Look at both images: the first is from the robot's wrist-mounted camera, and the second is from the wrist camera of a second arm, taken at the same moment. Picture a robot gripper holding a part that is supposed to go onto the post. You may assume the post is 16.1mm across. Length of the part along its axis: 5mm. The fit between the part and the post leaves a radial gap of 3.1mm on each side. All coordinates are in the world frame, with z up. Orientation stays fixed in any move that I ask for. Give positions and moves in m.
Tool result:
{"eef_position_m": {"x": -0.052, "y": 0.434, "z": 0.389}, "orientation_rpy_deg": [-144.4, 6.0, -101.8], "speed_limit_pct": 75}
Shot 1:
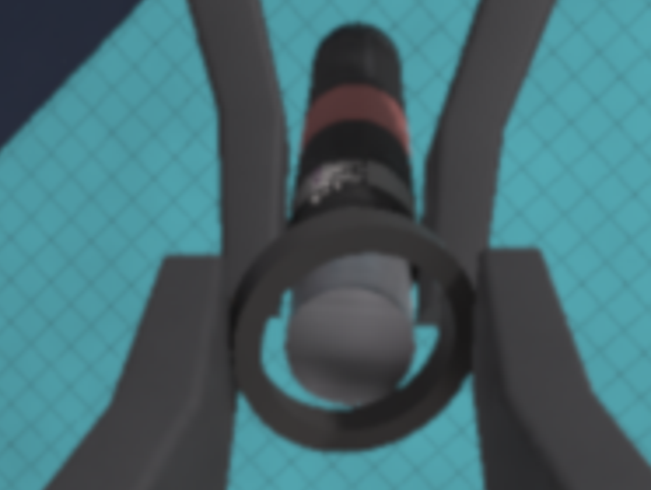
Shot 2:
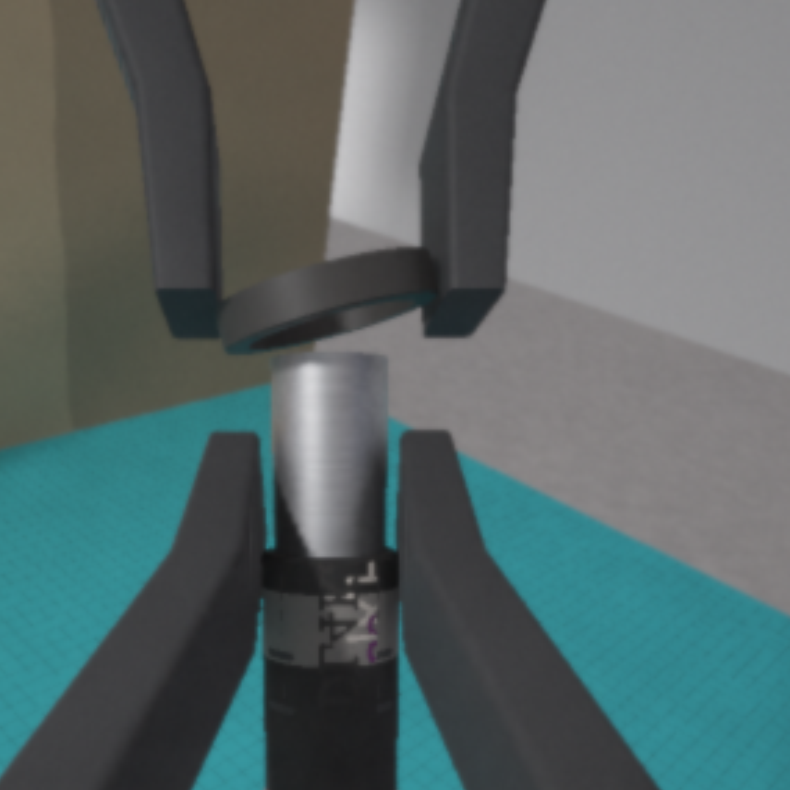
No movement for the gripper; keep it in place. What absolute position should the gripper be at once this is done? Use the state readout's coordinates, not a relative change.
{"x": -0.052, "y": 0.434, "z": 0.389}
